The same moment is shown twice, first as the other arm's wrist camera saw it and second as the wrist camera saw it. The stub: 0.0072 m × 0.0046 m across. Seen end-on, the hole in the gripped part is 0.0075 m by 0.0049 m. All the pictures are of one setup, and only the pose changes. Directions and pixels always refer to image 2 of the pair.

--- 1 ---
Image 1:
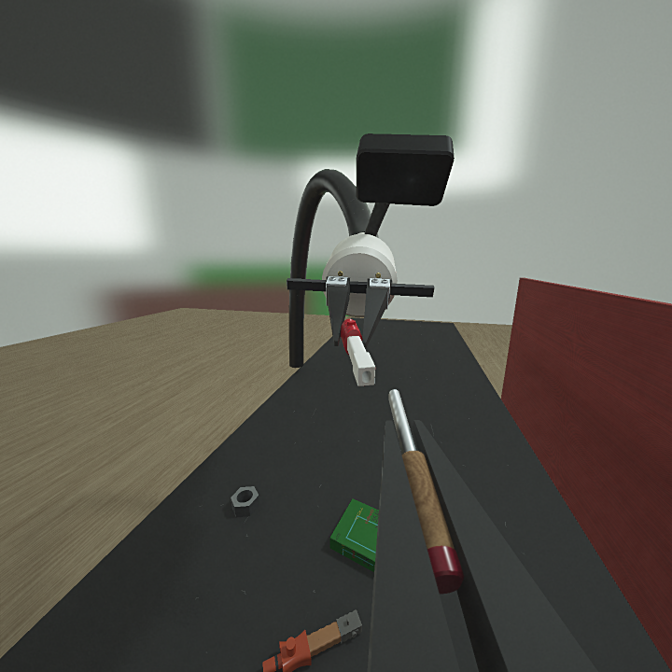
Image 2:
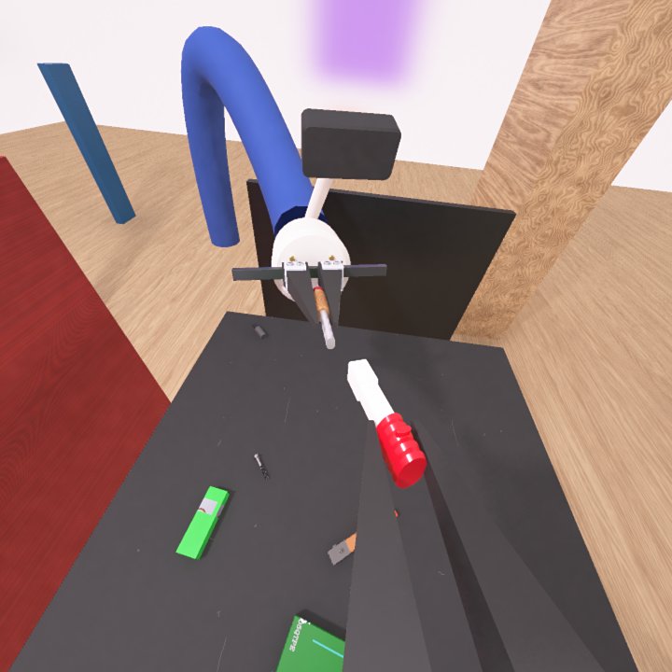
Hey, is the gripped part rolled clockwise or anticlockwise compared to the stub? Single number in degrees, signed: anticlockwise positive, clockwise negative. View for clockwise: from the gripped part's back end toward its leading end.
0

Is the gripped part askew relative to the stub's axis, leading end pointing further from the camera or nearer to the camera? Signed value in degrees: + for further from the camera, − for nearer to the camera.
-4

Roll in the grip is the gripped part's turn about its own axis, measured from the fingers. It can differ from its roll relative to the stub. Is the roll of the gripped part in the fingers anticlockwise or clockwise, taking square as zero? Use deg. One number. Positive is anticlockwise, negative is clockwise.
-1

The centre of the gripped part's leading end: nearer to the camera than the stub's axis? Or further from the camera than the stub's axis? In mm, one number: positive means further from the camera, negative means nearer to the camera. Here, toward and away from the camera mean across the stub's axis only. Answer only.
+6.5

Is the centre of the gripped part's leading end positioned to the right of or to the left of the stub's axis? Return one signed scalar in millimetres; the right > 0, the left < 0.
+8.9
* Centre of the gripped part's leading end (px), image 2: x=356, y=369
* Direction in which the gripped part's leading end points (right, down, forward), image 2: [-0.29, -0.53, 0.79]

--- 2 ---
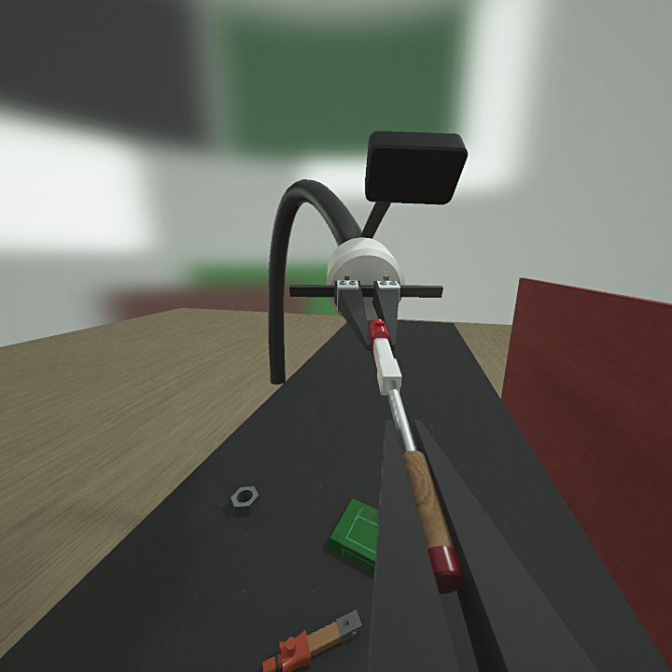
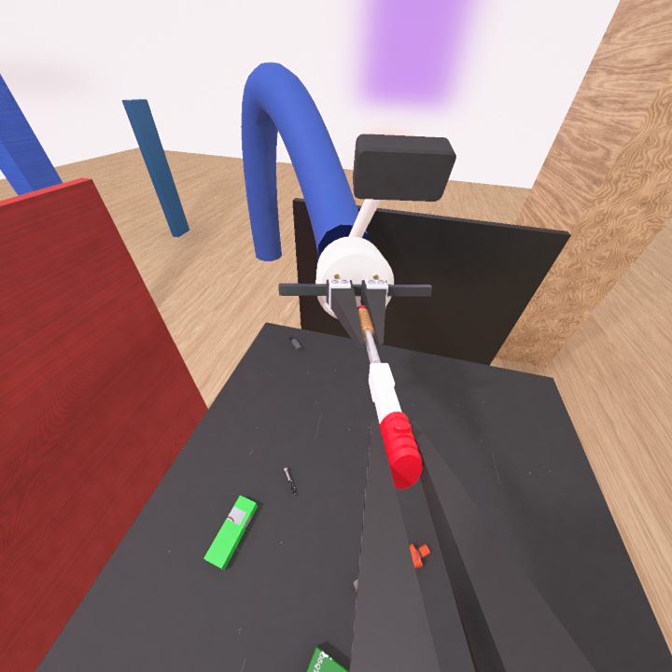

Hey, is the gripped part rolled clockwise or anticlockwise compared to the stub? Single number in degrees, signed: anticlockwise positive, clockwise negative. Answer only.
0

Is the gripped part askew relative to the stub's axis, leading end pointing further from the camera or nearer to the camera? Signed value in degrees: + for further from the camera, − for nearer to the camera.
0

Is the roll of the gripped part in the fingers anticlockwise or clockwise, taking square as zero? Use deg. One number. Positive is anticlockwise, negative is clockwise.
0

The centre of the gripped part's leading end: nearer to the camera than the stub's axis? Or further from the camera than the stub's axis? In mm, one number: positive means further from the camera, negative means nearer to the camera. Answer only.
-0.1

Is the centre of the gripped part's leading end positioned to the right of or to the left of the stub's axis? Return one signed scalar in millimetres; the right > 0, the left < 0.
0.0
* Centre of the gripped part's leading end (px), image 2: x=378, y=372
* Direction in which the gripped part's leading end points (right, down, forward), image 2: [-0.04, -0.47, 0.88]

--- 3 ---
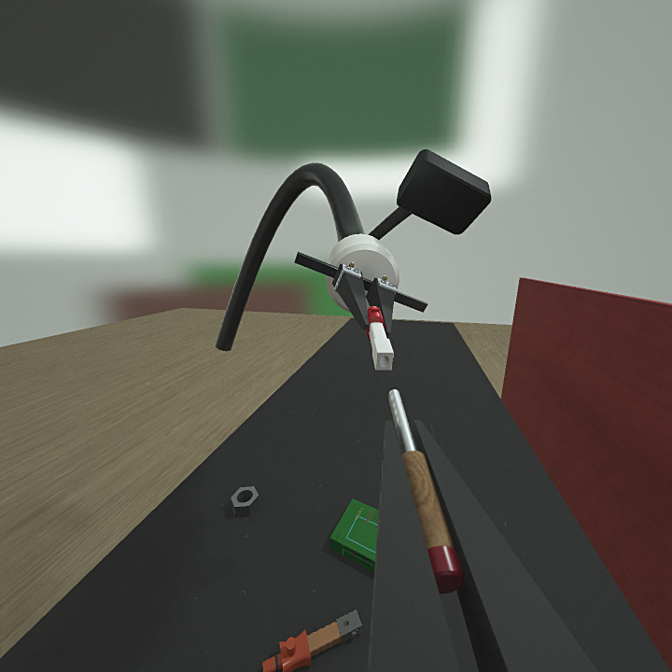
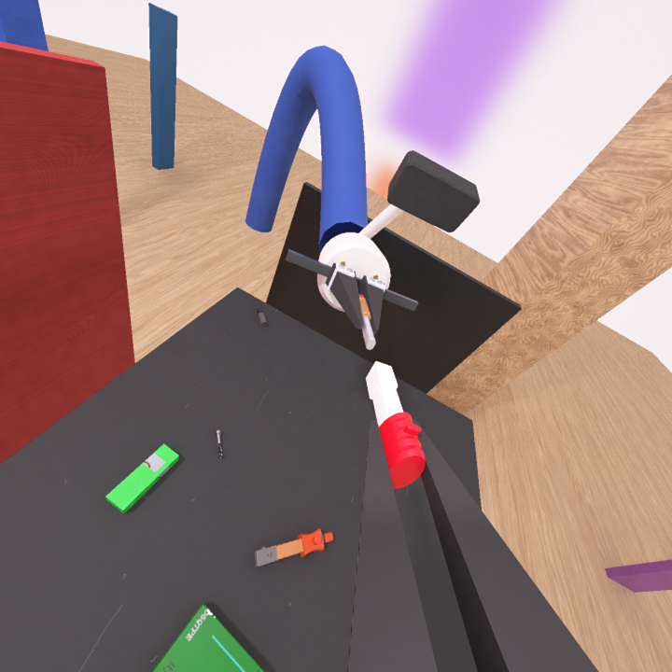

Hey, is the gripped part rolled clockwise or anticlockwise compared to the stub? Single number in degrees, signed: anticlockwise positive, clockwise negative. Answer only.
0

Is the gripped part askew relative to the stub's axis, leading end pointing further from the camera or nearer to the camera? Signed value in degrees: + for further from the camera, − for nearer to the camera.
0

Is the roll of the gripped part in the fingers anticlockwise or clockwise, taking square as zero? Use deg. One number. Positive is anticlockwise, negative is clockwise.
-22

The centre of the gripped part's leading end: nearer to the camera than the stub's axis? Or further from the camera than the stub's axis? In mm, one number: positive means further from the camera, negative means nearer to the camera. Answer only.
+0.1

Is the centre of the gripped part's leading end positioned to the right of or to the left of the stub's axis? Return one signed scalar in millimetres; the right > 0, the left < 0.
0.0
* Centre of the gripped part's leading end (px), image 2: x=378, y=372
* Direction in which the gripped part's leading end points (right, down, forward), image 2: [-0.04, -0.47, 0.88]

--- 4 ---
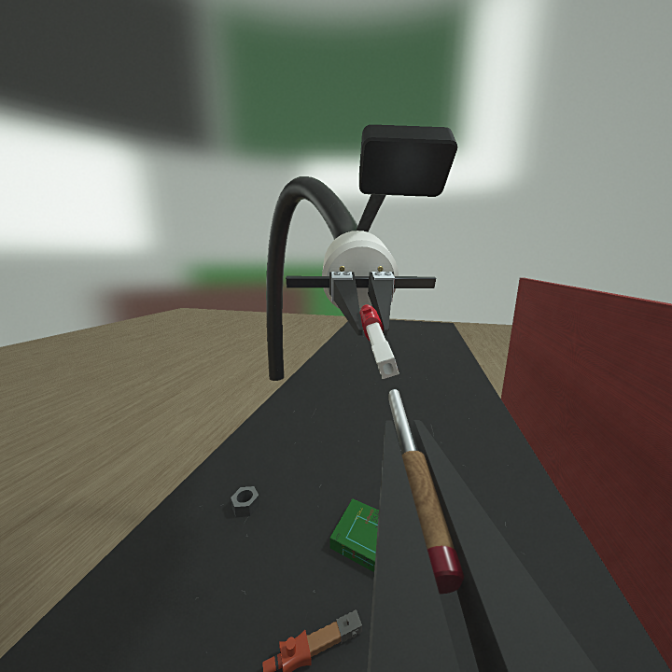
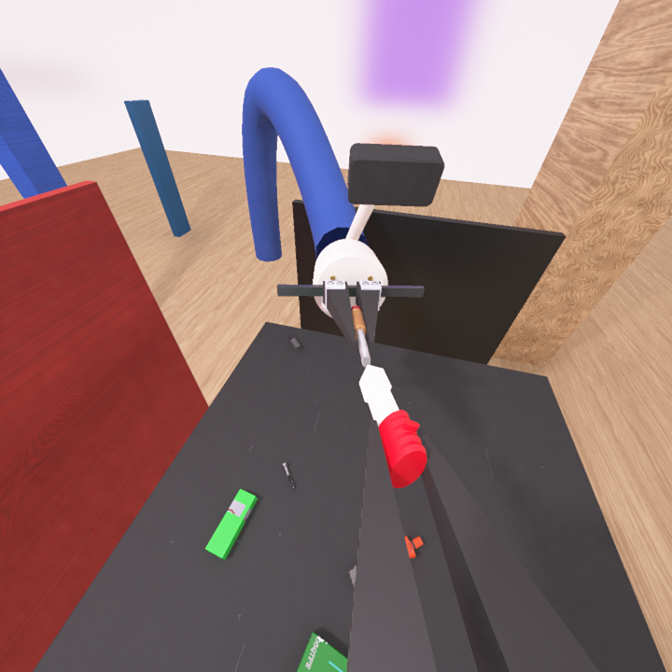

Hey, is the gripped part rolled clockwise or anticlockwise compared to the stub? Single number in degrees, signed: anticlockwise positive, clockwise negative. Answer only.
-19

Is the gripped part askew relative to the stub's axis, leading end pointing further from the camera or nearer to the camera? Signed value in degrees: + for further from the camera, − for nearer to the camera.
+2

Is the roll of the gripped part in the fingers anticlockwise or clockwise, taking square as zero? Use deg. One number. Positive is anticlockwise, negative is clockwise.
-19

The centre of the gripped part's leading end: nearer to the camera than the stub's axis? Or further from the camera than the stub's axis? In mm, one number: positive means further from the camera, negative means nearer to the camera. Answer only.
-2.8

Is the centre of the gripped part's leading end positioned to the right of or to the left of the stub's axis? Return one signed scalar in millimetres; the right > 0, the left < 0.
+0.8
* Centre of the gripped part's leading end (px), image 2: x=371, y=375
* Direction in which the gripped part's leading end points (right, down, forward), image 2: [-0.12, -0.42, 0.90]

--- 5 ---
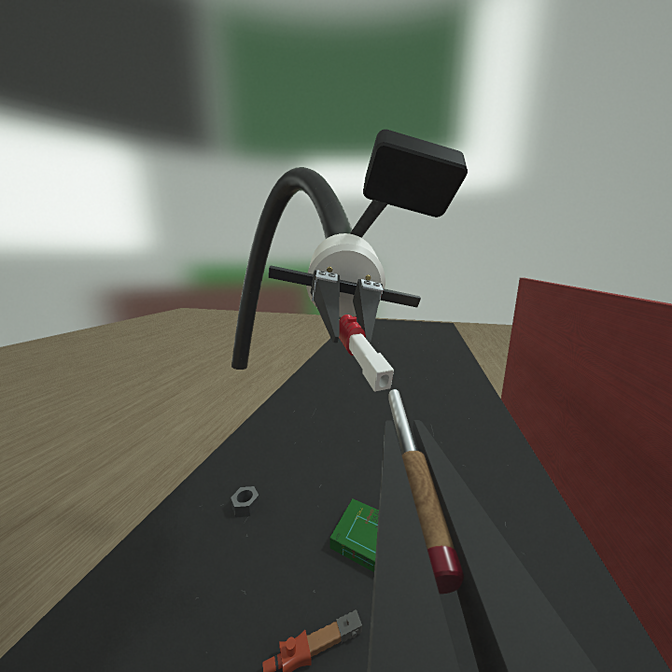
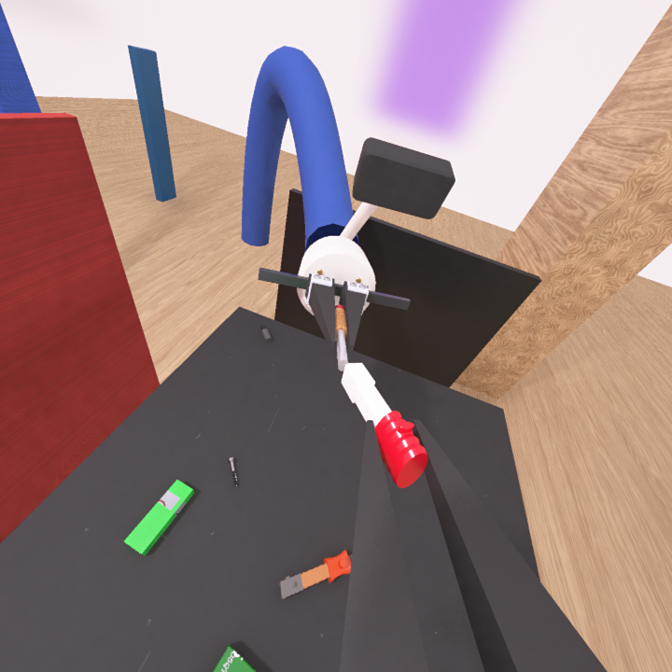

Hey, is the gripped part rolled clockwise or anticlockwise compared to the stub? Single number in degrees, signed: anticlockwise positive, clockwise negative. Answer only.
+2

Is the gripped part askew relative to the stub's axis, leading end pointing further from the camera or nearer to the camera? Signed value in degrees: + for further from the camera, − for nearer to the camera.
-5

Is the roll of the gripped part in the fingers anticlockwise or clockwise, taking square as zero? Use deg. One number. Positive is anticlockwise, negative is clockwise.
-10

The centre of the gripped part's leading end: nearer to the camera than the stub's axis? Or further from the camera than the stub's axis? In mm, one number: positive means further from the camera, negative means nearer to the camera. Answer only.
-0.9

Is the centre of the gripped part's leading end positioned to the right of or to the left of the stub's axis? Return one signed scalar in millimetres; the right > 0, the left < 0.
+3.9
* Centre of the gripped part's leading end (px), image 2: x=351, y=372
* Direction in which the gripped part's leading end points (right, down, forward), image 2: [-0.34, -0.48, 0.80]

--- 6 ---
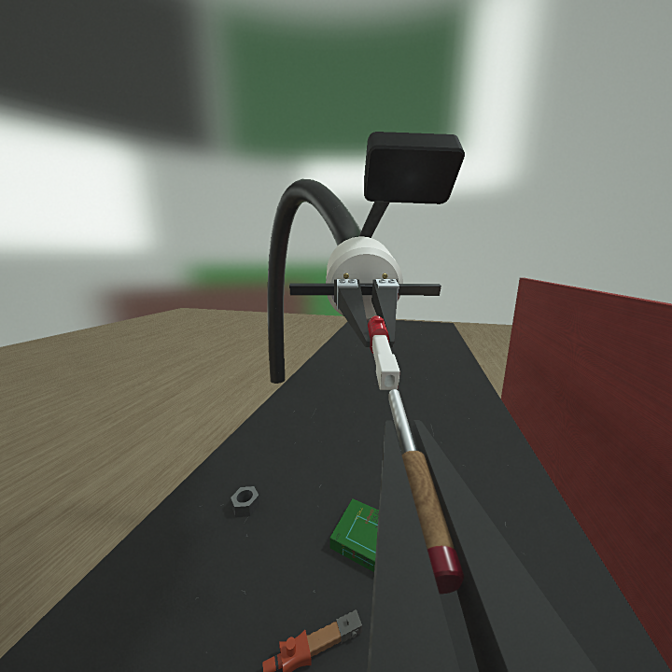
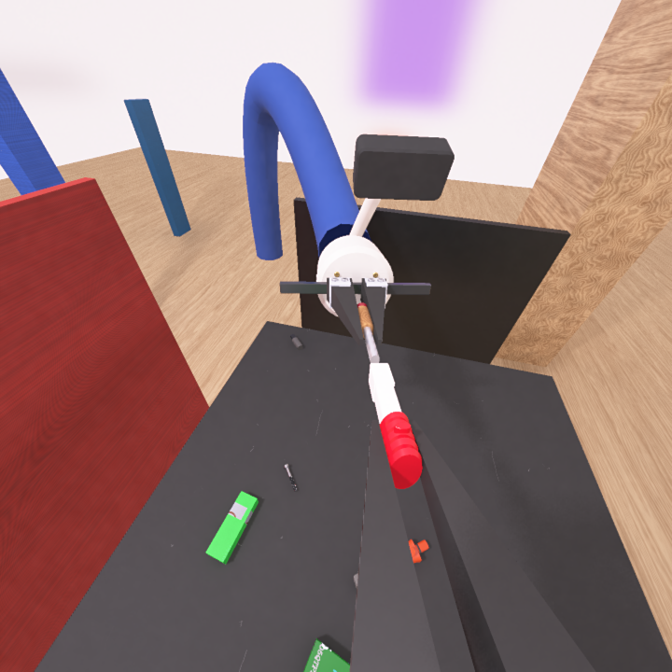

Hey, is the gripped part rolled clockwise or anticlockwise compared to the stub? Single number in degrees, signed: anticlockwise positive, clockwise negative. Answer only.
0

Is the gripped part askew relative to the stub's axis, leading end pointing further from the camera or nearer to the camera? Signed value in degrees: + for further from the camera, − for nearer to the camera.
0

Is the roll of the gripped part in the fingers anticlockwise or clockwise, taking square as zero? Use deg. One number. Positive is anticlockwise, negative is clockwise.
0

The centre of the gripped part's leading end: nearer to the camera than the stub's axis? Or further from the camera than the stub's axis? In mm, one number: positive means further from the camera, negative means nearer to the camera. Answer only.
0.0

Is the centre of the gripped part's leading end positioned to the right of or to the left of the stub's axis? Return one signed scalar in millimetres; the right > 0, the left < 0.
0.0
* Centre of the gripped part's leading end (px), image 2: x=378, y=372
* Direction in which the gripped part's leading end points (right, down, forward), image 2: [-0.04, -0.47, 0.88]
